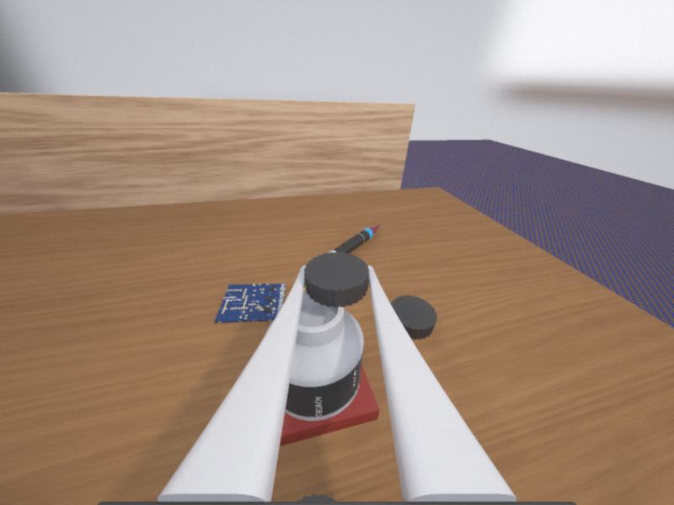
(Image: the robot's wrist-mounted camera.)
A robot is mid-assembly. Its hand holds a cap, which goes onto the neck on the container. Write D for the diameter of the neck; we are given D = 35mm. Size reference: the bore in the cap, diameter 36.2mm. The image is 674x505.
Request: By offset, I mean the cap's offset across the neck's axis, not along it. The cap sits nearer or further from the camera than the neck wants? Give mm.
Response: Further, 19.8 mm.
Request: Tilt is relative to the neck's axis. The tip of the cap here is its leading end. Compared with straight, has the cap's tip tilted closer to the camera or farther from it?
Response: Farther from the camera.
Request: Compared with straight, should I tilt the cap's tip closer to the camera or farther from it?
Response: Closer to the camera.
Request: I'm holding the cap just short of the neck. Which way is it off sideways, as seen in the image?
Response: Right.
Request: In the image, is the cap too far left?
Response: No
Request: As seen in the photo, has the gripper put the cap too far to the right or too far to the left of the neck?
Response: It has put it too far to the right.
